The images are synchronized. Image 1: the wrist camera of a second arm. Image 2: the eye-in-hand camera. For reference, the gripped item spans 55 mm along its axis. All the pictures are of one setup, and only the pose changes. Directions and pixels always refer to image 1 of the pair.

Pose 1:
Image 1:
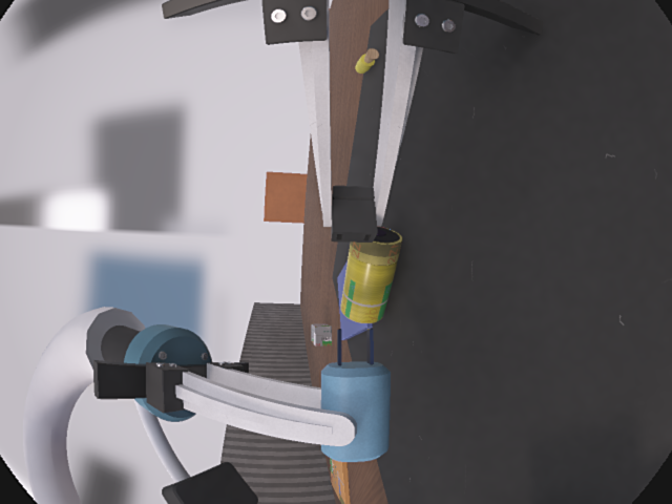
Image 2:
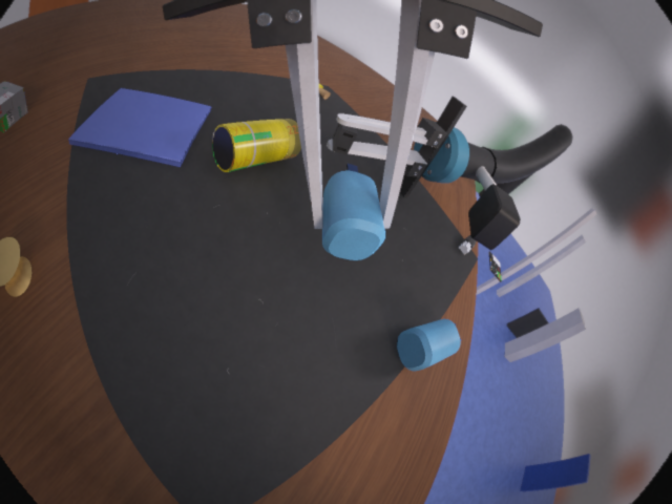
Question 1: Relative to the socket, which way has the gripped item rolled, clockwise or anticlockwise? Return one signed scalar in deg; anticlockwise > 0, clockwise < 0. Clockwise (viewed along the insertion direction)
0
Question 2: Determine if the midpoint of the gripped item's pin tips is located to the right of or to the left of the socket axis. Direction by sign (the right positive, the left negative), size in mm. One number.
0.0
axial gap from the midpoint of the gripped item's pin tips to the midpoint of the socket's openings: 40.5 mm

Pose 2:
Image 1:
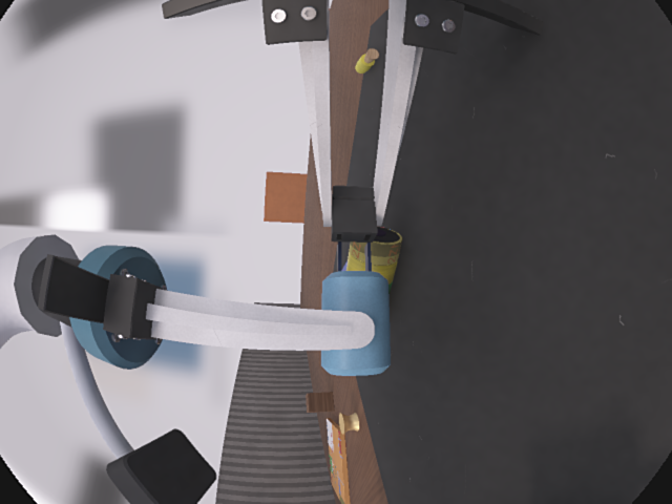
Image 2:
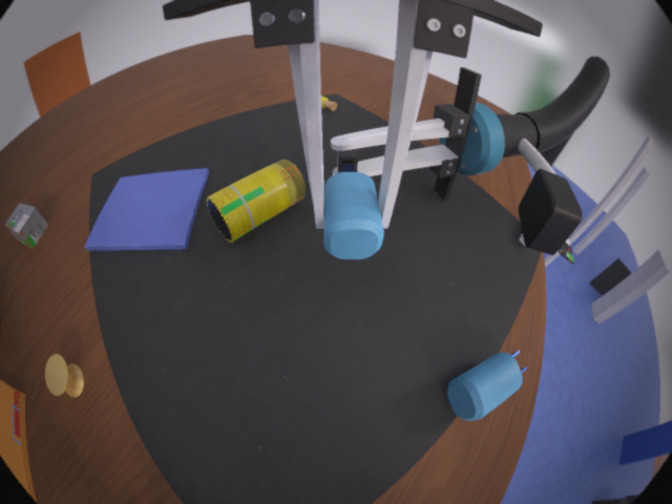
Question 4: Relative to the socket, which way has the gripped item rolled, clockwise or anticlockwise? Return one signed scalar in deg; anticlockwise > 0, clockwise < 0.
0
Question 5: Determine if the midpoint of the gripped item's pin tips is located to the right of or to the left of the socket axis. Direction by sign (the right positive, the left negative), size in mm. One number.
0.0
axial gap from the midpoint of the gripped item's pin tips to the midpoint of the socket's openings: 3.1 mm

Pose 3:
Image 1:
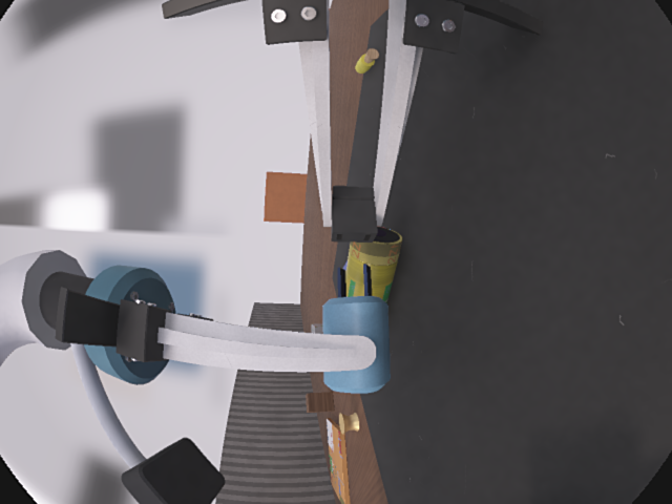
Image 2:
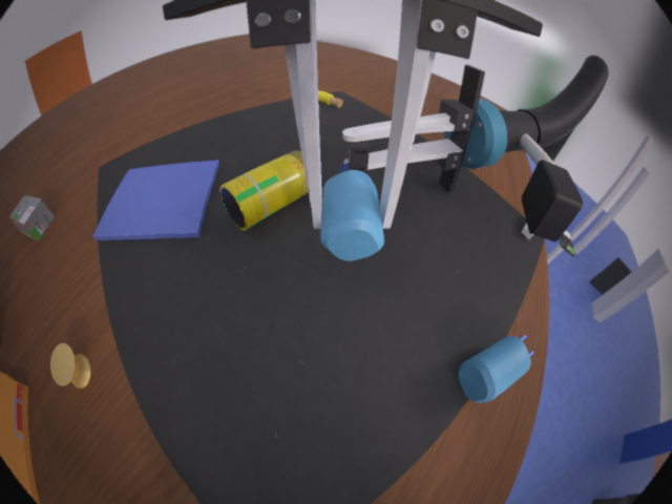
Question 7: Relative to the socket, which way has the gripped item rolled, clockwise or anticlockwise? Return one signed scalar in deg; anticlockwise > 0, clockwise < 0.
29
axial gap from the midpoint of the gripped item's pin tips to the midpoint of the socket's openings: 11.8 mm

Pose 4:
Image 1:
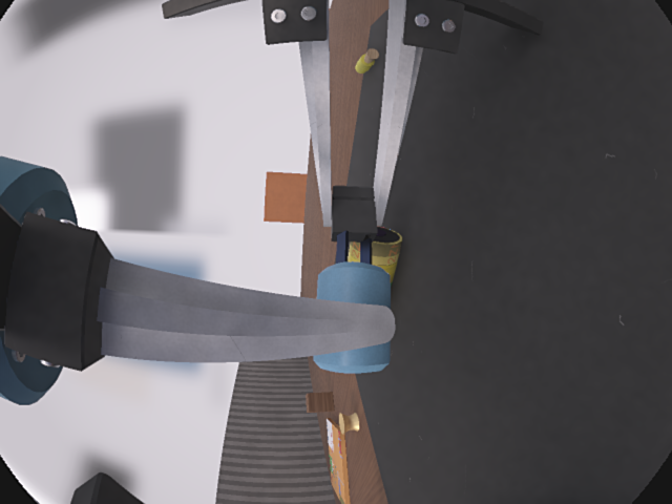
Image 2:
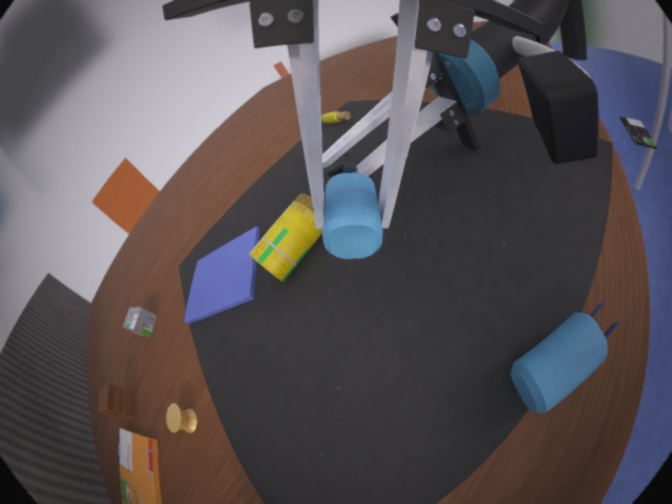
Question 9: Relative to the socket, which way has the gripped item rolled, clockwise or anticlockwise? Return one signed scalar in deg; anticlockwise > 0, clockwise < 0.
-30
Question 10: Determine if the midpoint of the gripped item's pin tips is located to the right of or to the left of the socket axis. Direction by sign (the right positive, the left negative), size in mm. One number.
0.6
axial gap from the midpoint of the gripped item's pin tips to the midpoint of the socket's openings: 1.3 mm

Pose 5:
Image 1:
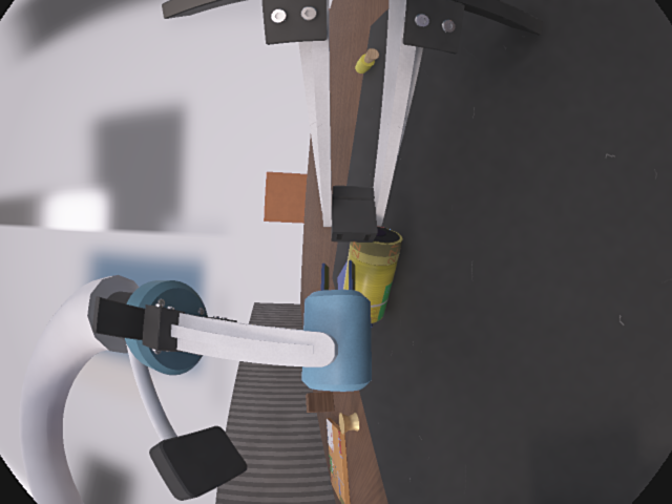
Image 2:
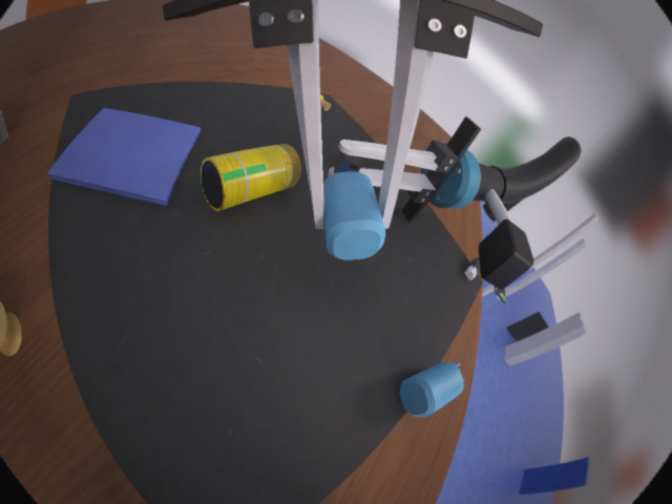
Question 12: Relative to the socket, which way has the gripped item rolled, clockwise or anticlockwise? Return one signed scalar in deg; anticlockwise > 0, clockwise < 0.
21
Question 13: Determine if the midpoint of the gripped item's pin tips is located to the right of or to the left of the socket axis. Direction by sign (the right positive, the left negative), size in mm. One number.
-7.0
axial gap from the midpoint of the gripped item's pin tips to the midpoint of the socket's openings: 10.5 mm

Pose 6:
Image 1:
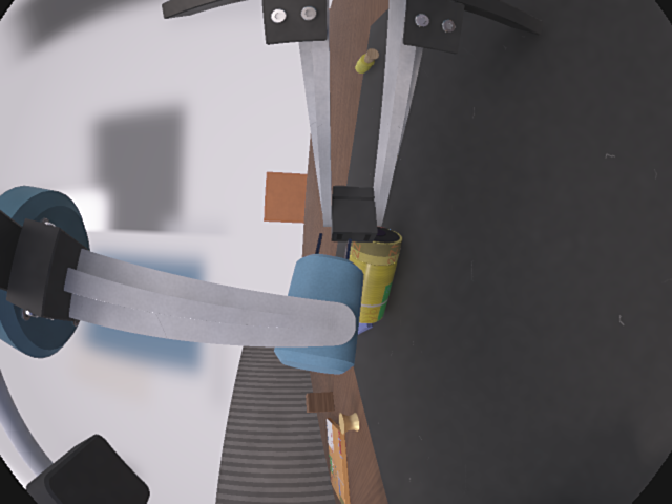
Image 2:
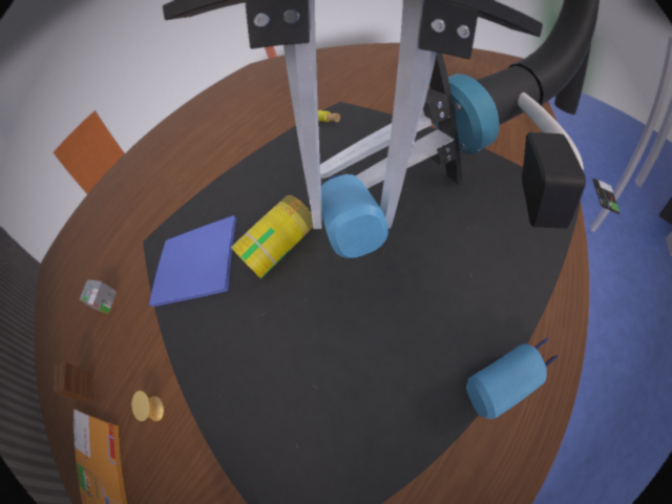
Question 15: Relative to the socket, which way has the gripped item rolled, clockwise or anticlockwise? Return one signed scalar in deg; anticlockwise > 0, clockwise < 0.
-4
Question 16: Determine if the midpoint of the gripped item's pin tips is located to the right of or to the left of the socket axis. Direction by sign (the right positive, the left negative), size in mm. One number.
-8.3
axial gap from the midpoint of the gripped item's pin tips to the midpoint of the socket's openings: 1.9 mm
